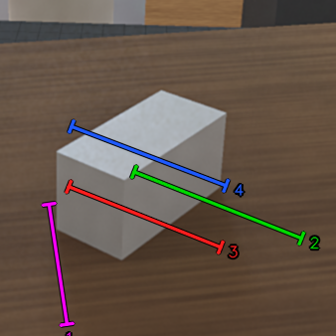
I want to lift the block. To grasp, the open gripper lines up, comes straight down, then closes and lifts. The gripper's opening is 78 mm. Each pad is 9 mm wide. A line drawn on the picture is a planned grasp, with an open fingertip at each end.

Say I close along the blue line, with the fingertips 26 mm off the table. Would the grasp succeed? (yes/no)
yes
